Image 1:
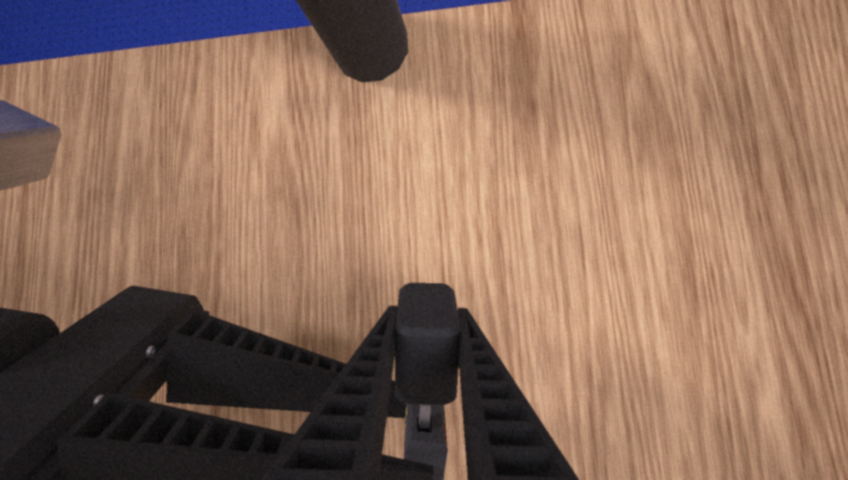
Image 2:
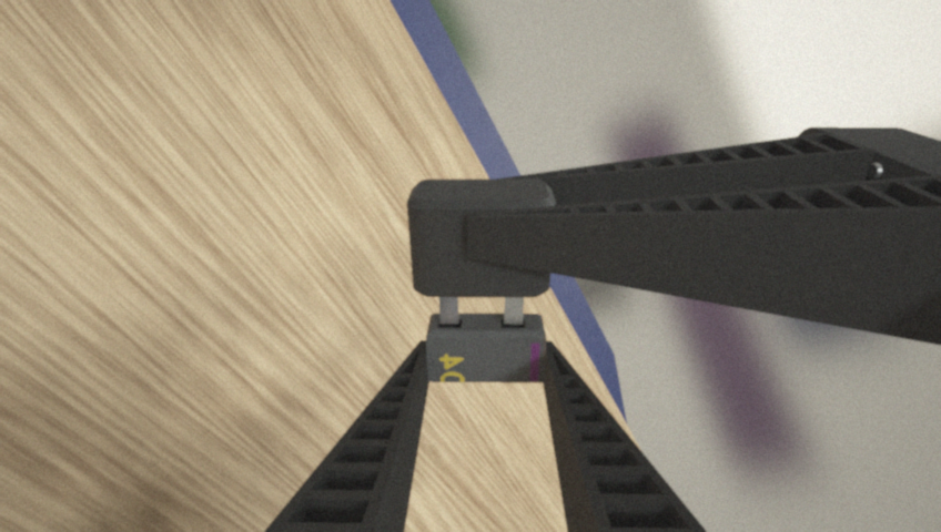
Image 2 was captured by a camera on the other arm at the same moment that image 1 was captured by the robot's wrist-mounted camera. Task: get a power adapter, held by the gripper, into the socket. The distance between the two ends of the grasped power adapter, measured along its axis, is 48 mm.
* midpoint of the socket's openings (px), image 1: (423, 406)
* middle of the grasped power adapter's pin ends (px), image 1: (424, 405)
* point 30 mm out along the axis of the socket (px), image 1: (431, 345)
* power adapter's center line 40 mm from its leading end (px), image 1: (427, 321)
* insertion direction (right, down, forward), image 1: [-0.11, 0.95, 0.31]
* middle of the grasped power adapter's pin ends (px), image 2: (481, 321)
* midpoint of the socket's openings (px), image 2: (481, 323)
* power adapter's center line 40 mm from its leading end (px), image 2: (481, 214)
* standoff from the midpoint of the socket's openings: 0.07 cm
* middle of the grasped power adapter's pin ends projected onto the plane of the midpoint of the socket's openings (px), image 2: (481, 323)
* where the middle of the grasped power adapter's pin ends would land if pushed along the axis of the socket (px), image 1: (424, 406)
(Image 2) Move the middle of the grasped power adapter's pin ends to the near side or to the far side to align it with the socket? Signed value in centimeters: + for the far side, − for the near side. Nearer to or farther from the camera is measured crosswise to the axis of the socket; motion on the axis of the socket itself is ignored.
-0.01
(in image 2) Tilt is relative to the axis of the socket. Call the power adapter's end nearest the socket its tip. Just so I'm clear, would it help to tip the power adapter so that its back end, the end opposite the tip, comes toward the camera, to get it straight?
No
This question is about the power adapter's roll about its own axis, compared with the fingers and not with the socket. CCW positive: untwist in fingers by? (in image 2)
-2°
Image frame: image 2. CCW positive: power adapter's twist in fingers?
+2°
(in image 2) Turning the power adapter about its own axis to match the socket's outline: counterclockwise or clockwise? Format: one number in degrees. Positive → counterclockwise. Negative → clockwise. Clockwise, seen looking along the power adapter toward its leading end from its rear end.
0
